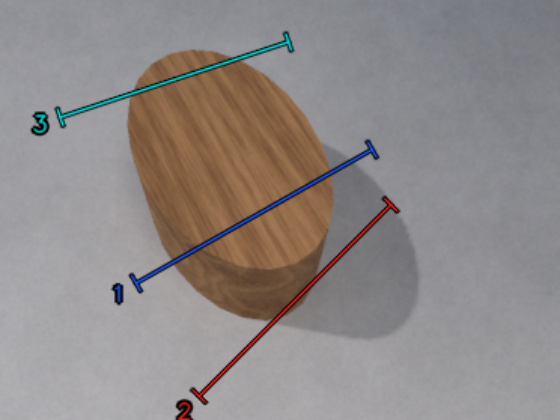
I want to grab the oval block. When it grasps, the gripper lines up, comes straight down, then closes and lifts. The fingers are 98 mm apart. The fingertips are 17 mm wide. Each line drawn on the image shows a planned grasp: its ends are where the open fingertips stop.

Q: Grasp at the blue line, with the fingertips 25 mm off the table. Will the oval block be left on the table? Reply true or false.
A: false
